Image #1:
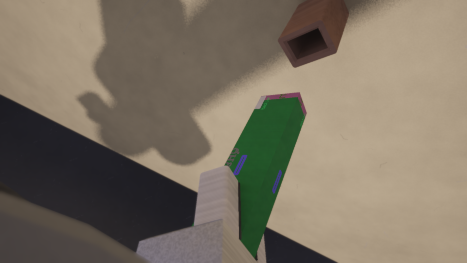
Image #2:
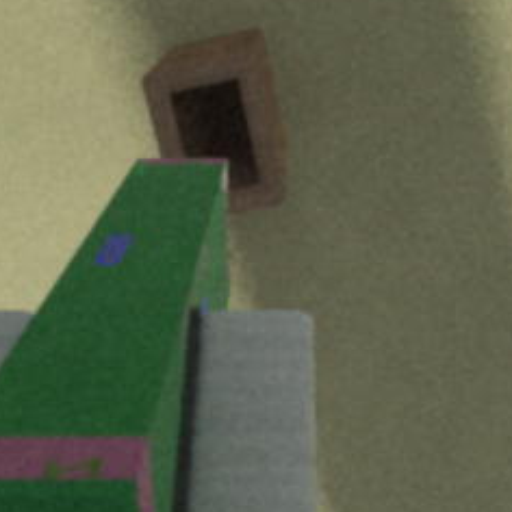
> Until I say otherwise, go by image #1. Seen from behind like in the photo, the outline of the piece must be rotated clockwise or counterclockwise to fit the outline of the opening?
counterclockwise
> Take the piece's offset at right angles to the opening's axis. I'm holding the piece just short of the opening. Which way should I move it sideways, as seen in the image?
Left.
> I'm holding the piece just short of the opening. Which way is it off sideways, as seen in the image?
Right.
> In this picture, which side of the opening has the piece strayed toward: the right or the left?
It has strayed toward the right.
